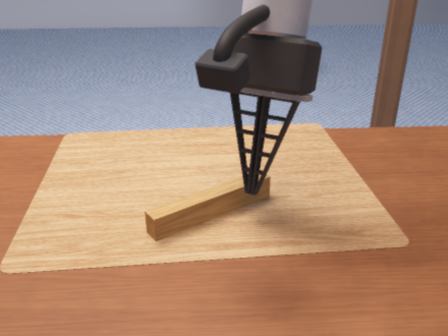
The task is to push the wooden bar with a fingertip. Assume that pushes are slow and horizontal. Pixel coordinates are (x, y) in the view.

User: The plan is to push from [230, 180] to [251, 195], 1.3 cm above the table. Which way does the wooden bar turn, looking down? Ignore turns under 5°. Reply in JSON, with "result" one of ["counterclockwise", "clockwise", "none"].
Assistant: {"result": "clockwise"}
